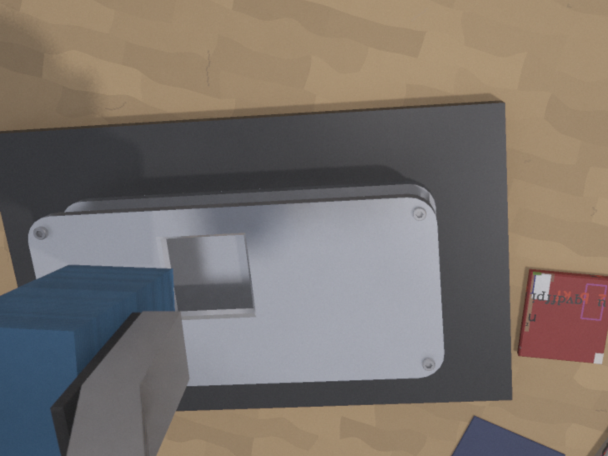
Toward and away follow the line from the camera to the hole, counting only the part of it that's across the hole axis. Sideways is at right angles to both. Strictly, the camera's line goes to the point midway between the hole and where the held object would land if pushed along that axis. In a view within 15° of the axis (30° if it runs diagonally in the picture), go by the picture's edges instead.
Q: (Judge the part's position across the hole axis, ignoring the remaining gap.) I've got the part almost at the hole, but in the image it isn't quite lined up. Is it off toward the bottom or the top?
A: top
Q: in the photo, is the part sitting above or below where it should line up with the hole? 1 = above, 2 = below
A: 1
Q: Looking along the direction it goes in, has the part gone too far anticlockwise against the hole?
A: No
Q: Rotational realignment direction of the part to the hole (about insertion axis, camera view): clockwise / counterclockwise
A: counterclockwise
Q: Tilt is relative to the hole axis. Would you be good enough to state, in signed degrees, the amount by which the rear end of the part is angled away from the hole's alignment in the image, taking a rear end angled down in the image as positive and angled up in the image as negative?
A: -5.6°
